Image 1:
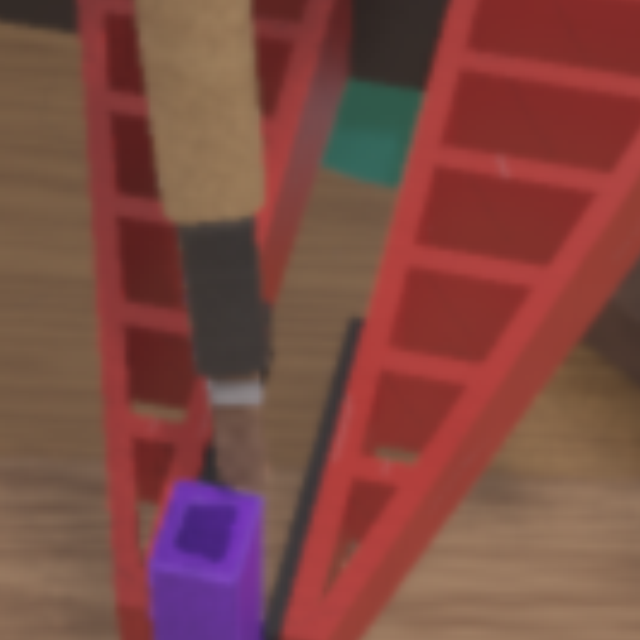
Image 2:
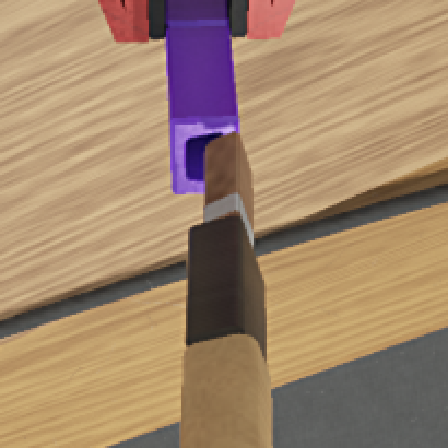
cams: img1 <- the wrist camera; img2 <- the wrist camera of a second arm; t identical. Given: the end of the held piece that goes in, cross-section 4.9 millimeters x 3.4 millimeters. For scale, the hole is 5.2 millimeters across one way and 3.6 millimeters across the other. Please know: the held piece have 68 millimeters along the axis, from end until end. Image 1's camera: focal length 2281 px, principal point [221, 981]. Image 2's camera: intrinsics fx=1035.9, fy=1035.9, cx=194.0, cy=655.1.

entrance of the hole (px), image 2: [204, 159]

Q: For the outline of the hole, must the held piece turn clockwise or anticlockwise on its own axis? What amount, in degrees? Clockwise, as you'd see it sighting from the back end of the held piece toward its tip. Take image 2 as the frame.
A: clockwise, 18°

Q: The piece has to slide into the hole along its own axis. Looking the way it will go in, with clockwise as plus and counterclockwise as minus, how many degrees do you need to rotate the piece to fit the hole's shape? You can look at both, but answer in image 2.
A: +18°

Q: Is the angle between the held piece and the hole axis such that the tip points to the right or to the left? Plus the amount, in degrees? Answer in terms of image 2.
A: right, 3°

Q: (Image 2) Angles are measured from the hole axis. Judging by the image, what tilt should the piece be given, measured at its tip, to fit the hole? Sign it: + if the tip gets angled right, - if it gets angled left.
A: -3°
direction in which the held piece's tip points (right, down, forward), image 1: [0.08, 0.45, 0.89]
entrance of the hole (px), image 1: [206, 528]
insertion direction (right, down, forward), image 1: [0.02, 0.46, 0.89]
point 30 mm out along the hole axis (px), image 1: [193, 197]
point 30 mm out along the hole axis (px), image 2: [221, 397]
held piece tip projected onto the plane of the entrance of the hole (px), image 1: [243, 499]
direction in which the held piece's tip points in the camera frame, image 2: [0.02, -0.88, 0.47]

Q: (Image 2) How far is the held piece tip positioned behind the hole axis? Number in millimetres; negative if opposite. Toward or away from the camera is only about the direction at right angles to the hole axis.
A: -2.8

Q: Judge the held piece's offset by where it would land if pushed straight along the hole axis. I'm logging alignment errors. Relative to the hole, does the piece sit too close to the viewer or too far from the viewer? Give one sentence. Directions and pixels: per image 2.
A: It sits too close to the viewer.
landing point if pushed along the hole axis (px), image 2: [226, 128]
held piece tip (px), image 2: [228, 153]
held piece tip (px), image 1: [243, 466]
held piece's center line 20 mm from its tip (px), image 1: [219, 251]
